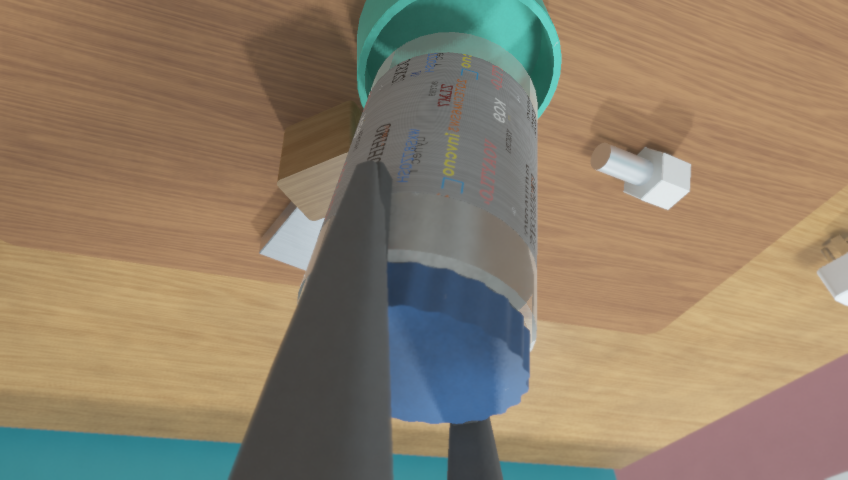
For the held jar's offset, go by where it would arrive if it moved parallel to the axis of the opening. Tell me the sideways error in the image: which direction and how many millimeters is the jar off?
Left, 4.4 mm
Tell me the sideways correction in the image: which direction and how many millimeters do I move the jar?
Right, 4.4 mm
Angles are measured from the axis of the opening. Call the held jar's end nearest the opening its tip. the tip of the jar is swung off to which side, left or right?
right
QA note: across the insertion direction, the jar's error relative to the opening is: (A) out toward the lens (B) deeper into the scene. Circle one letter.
B
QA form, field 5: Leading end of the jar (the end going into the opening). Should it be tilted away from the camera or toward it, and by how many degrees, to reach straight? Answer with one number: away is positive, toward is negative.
-3.1°
